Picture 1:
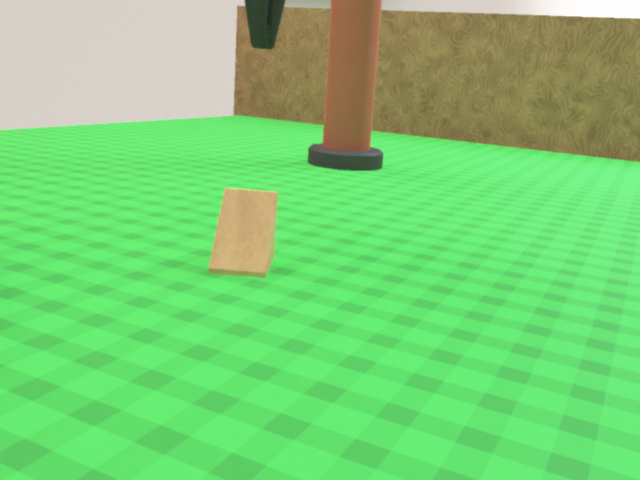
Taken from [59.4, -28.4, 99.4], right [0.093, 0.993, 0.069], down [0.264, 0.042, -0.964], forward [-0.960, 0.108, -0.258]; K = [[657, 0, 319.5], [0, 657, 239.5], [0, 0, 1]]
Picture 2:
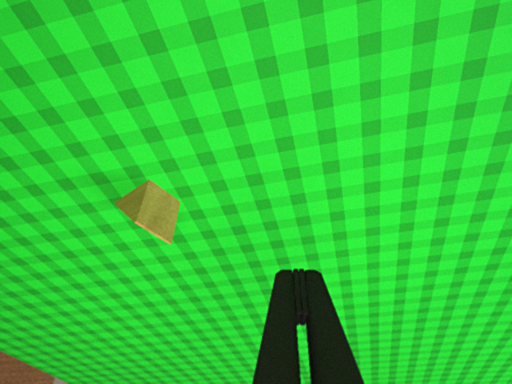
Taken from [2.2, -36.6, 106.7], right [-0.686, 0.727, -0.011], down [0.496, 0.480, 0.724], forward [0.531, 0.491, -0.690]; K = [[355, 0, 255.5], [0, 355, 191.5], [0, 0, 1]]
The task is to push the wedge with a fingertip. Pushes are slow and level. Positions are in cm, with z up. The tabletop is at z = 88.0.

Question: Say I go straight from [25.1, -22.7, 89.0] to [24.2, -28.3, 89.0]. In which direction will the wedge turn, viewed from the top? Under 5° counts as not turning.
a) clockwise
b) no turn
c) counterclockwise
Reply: a
